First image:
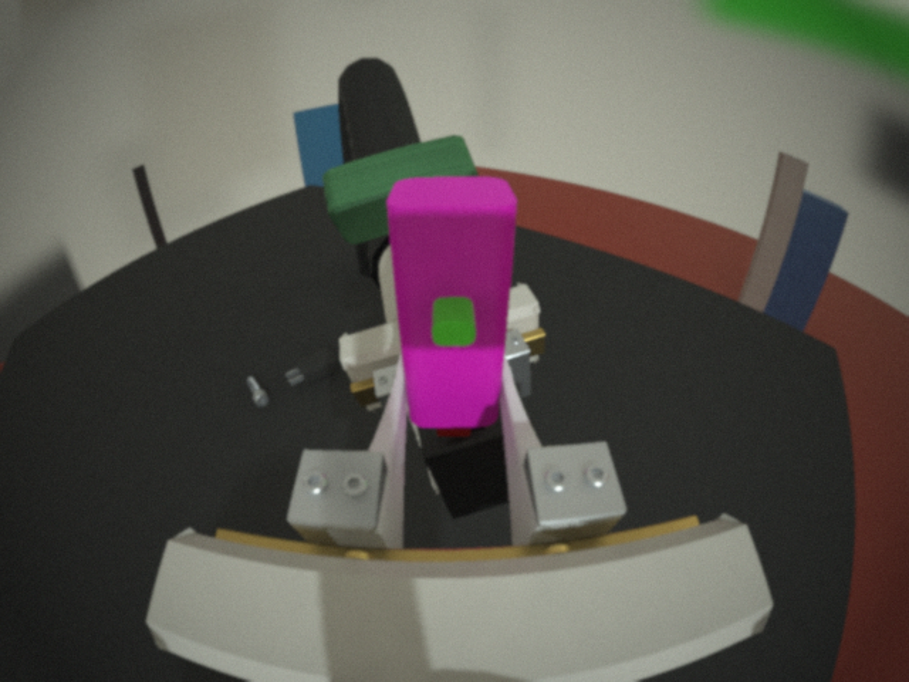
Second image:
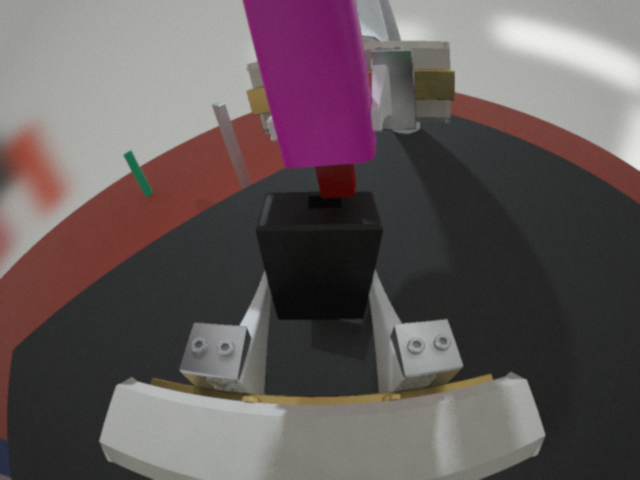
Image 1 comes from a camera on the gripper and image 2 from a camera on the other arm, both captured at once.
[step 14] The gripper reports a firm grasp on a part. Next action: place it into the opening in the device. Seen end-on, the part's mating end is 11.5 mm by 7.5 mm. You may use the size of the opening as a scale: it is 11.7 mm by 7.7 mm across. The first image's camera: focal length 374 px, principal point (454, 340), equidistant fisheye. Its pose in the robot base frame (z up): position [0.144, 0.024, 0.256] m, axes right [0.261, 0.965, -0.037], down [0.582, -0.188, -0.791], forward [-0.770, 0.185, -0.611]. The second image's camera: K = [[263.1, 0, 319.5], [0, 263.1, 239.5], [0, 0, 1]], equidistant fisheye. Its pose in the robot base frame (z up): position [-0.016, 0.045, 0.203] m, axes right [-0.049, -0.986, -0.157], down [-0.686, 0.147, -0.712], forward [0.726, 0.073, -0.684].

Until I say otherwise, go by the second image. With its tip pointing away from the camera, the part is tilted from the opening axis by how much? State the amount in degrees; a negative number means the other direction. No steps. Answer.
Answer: -1
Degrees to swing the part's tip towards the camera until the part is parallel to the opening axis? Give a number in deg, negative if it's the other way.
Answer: -1
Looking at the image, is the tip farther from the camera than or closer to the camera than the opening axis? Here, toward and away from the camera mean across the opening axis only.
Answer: Farther
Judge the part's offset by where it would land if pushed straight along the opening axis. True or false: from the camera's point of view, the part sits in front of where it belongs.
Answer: False
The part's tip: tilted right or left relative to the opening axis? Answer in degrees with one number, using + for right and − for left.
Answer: 10
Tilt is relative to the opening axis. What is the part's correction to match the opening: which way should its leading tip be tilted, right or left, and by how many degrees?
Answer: Left, 10 degrees
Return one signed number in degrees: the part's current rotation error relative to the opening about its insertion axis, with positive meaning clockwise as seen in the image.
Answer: 12
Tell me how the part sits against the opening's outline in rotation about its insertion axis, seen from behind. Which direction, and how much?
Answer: Clockwise, 12 degrees
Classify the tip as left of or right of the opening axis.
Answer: Right
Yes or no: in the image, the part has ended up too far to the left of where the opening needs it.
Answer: No
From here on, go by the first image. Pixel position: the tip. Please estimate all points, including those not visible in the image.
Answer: (453, 428)
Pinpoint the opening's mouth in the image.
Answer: (467, 425)
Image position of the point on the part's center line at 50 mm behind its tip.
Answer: (452, 312)
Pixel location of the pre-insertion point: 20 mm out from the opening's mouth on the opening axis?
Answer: (457, 389)
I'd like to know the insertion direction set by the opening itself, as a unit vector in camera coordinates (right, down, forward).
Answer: [0.18, 0.75, 0.63]
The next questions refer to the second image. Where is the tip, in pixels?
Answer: (339, 191)
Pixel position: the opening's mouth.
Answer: (325, 201)
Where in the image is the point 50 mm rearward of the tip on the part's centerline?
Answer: (311, 44)
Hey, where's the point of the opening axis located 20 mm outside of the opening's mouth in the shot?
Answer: (325, 149)
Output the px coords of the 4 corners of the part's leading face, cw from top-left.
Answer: (326, 187), (355, 186), (353, 196), (322, 198)
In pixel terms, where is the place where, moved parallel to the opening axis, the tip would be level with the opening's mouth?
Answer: (339, 198)
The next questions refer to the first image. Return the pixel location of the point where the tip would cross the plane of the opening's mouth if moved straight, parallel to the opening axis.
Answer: (455, 432)
